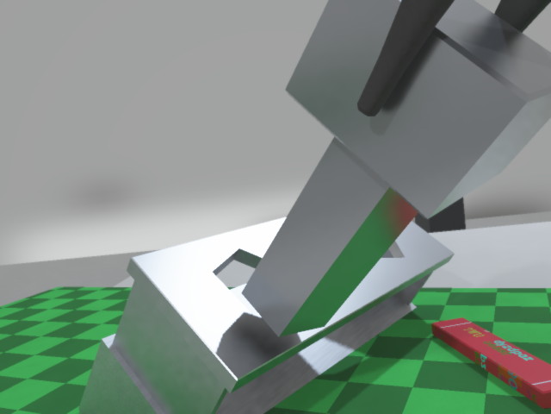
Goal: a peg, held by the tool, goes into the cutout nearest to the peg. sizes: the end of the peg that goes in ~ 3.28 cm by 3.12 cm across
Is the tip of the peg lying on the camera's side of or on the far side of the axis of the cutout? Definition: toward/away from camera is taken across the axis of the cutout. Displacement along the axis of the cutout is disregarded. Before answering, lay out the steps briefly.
Tip at (285, 298), cutout at (259, 281)
Gap along the axis ≈ 9.4 mm
Pushed straight in, it lands at (275, 316)
Its miss has a component of 23.9 px towards the camera
Scale that way ≈ 1.59 px/mm
Offset = 23.9 / 1.59 = 15.0 mm
Answer: camera's side
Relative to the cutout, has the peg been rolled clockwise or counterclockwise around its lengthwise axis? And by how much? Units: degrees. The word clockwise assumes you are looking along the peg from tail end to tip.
2 degrees counterclockwise
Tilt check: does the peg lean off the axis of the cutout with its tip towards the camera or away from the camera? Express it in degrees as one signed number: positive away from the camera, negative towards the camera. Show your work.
If it were straight, the peg would be seen about 54° from end-on
It's seen about 44° from end-on
Its tail end leans 54 - 44 = 10° towards the camera, so its tip points away from the camera
Answer: 10
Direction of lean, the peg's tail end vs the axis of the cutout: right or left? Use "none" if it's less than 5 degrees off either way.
none
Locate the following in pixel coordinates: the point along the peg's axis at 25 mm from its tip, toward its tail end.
(315, 255)
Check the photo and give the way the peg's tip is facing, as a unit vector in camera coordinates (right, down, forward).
[-0.39, 0.69, 0.61]
